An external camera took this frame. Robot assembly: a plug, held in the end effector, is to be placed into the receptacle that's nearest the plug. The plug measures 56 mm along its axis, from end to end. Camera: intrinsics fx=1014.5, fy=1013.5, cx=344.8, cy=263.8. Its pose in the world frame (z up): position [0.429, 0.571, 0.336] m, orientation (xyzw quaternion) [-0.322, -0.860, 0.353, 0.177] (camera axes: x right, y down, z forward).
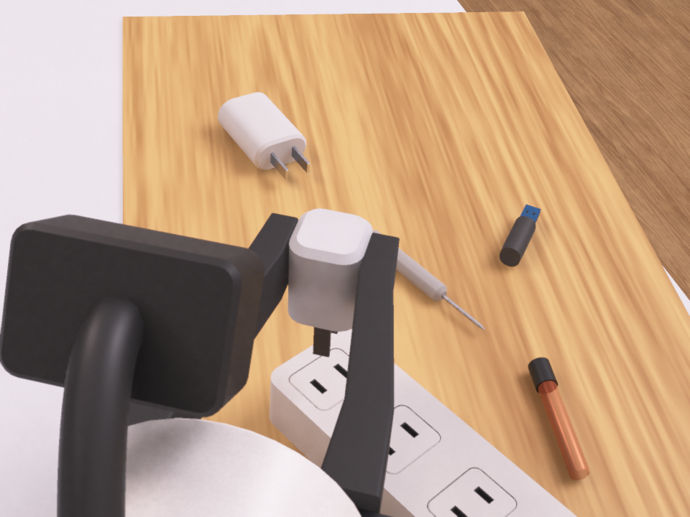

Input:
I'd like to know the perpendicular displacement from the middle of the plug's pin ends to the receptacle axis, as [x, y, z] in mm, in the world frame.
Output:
[-3.5, 1.0, 0.0]
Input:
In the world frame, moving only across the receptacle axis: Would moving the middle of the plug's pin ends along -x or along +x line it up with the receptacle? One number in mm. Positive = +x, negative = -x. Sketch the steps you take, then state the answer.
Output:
Move right ≈ 3.2 mm, along [-0.69, 0.73, 0.00]
Move to the far side ≈ 1.9 mm, along [-0.73, -0.69, 0.00]
x: 3.2 × -0.69 + 1.9 × -0.73 = -3.6 mm
Answer: -3.6
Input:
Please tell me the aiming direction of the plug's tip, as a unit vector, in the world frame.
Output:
[0.00, 0.04, -1.00]
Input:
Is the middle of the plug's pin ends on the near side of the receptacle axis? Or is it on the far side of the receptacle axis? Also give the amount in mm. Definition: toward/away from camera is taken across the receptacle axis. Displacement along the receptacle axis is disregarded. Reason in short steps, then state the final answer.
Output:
Tip at (325, 343), receptacle at (330, 378)
Gap along the axis ≈ 22.6 mm
Pushed straight in, it lands at (322, 381)
Its miss has a component of 3.6 px to the near side
Scale that way ≈ 1.94 px/mm
Offset = 3.6 / 1.94 = 1.9 mm
Answer: Near side, 1.9 mm
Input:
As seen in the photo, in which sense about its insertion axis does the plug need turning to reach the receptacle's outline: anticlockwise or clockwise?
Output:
clockwise
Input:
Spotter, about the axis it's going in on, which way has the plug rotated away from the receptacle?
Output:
Counterclockwise
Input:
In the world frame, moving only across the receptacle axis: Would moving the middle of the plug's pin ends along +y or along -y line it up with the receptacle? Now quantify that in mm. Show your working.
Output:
Move right ≈ 3.2 mm, along [-0.69, 0.73, 0.00]
Move to the far side ≈ 1.9 mm, along [-0.73, -0.69, 0.00]
y: 3.2 × 0.73 + 1.9 × -0.69 = 1.0 mm
Answer: +y, 1.0 mm
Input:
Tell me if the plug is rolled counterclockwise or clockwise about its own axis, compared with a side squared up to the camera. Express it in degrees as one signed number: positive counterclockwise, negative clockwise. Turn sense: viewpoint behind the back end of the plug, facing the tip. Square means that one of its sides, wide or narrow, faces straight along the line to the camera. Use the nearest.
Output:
-12
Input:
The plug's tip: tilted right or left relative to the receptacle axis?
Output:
Right
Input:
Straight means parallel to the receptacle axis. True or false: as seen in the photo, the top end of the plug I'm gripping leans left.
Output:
True
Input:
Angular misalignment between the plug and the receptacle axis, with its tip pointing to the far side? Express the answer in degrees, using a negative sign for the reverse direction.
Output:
-2
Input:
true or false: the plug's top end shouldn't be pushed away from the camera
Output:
true
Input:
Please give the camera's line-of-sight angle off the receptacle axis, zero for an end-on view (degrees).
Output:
40 deg
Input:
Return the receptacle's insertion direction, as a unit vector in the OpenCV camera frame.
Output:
[-0.08, 0.72, 0.69]
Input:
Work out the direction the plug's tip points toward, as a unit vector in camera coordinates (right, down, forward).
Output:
[-0.05, 0.74, 0.67]
